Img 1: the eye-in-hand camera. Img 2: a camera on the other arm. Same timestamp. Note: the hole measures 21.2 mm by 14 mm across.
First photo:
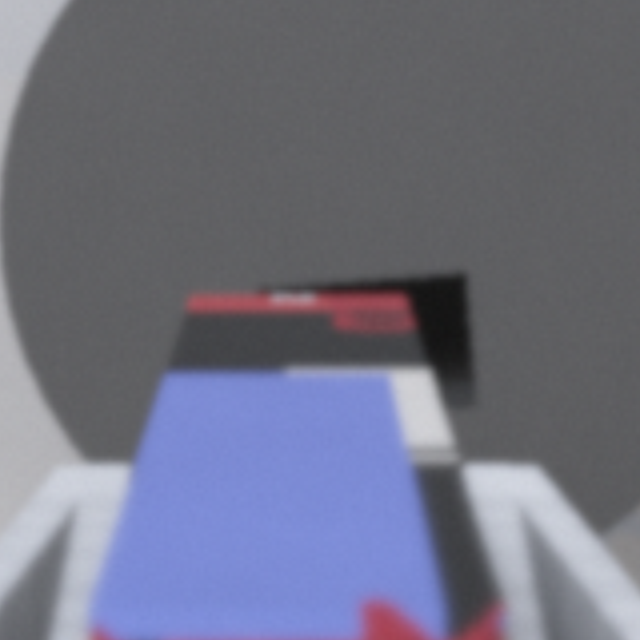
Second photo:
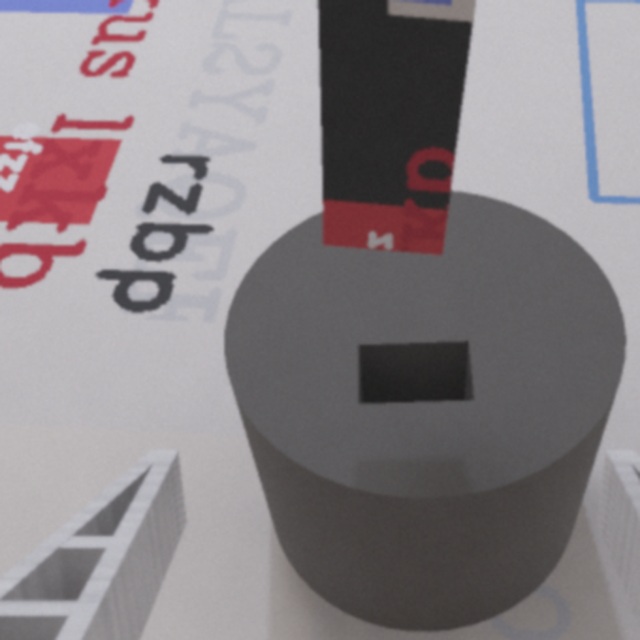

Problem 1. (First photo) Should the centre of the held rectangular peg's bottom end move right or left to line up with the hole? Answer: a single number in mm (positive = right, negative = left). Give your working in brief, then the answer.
Tip at (297, 357), hole at (367, 348)
Gap along the axis ≈ 31.0 mm
Pushed straight in, it lands at (320, 306)
Its miss has a component of 47.3 px left
Scale that way ≈ 9.83 px/mm
Offset = 47.3 / 9.83 = 4.8 mm
So: 4.8
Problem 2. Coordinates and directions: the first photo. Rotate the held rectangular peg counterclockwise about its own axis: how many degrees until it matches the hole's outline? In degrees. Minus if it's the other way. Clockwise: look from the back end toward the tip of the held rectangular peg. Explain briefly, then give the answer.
Across its tip, its midline runs from (206, 357) to (389, 357)
Matched to the hole, that would run from (206, 365) to (389, 348)
So it's rolled about 5° clockwise
So: 5
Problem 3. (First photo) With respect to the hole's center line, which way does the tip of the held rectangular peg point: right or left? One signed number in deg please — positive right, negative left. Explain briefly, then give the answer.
Tip at (297, 357)
50 mm back along its center line: (297, 479)
If it were straight, that would be at (241, 481)
The difference has a component of 56.4 px right
At about 14.88 px/mm, that's 56.4 / 14.88 = 3.8 mm
Its back end leans asin(3.8 / 50) = 4° that way, so its tip points left
So: -4
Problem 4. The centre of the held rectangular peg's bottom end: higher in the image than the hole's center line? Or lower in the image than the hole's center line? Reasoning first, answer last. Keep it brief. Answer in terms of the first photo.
Tip at (297, 357), hole at (367, 348)
Gap along the axis ≈ 31.0 mm
Pushed straight in, it lands at (320, 306)
Its miss has a component of 41.7 px up in the image
Scale that way ≈ 9.68 px/mm
Offset = 41.7 / 9.68 = 4.3 mm
So: Higher
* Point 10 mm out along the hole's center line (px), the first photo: (363, 365)
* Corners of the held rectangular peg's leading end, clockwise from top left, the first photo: (205, 306), (389, 306), (389, 407), (206, 407)
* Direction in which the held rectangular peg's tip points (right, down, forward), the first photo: [0.00, -0.20, 0.98]
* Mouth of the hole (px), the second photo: (414, 371)
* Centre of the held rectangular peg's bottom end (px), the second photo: (385, 230)
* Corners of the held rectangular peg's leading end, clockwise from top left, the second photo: (337, 206), (436, 215), (434, 254), (331, 245)
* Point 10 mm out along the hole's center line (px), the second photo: (414, 337)
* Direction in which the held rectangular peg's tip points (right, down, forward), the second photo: [-0.05, 0.55, 0.84]
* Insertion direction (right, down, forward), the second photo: [0.03, 0.55, 0.83]
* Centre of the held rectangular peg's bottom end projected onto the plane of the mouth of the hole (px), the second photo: (390, 352)
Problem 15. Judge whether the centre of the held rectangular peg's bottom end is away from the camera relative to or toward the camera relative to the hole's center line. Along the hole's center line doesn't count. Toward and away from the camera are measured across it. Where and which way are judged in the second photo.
Away
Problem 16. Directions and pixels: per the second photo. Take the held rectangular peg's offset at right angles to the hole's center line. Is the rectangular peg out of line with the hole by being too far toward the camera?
No
